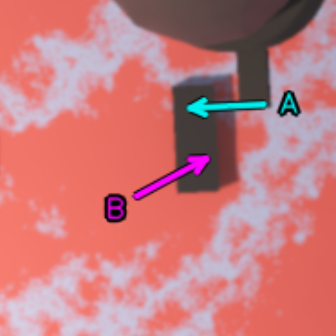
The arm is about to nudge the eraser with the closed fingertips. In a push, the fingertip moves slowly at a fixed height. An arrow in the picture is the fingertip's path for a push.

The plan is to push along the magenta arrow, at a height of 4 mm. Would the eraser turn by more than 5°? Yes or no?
Yes

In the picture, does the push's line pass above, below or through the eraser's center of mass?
Below it

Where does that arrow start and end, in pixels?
From (136, 196) to (206, 158)
